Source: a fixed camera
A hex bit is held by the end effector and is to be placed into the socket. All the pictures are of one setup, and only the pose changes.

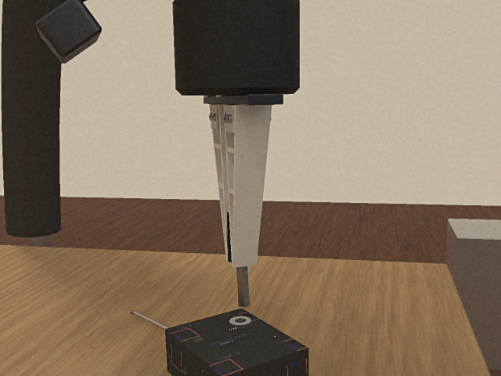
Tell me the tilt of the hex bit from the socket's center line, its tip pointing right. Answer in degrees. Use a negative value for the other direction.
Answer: +2
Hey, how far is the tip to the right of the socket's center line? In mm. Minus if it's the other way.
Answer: +3
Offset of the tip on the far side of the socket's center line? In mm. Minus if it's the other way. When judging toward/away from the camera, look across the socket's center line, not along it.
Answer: -5
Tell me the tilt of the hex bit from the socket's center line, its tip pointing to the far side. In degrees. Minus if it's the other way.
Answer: +3

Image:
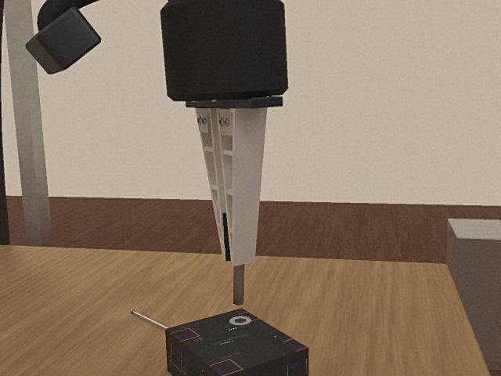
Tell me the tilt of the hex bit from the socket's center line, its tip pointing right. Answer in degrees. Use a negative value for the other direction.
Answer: -2
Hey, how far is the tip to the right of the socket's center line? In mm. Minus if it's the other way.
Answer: -1
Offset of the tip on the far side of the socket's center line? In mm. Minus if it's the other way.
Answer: +4
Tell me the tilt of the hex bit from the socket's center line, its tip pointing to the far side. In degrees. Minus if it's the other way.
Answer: 0

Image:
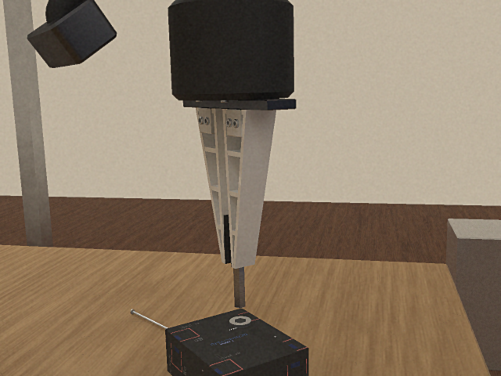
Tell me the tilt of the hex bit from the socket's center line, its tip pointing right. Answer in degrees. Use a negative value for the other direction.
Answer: 0
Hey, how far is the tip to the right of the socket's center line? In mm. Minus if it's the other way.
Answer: 0
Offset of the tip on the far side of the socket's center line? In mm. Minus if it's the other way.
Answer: 0
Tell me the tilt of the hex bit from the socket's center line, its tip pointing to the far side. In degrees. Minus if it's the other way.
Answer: 0

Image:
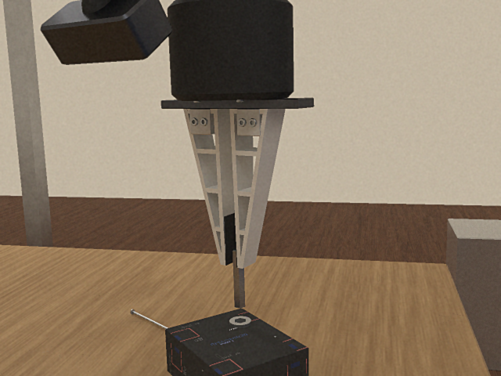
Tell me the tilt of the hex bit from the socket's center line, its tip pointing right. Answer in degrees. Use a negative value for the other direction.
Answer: 0
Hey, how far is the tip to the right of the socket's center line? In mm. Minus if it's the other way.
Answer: 0
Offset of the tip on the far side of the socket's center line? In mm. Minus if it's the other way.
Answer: 0
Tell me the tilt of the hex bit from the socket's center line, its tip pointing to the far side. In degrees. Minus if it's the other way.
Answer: 0

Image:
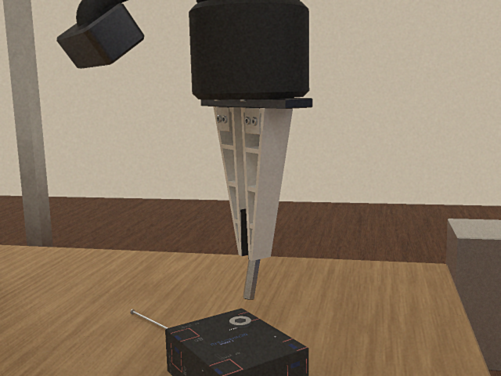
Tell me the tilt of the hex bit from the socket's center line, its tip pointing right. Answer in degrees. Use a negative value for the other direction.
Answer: -10
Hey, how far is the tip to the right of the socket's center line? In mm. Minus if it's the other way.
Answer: +6
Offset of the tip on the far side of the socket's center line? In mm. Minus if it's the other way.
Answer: +12
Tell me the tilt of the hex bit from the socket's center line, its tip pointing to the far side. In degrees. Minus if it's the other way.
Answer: -9

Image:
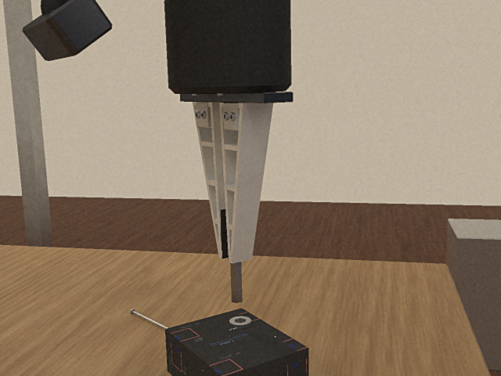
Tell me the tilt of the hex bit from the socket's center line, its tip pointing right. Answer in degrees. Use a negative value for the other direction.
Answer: 0
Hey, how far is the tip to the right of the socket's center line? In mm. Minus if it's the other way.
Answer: -2
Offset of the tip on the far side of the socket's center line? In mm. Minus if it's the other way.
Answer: -1
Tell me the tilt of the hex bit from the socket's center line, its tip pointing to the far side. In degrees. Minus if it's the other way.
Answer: 0

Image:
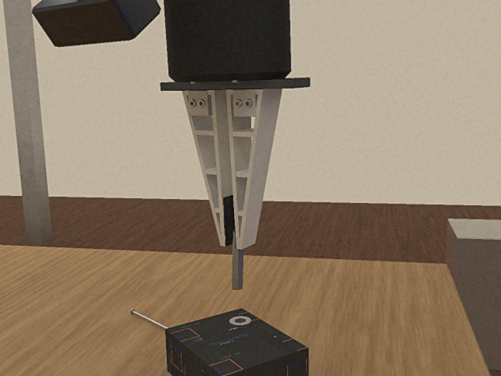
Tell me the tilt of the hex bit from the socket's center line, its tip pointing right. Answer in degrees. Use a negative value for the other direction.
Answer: -3
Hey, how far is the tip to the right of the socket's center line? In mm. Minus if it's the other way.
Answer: -2
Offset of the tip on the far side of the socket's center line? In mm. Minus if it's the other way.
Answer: +2
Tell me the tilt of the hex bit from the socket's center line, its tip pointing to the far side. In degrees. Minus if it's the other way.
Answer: -4
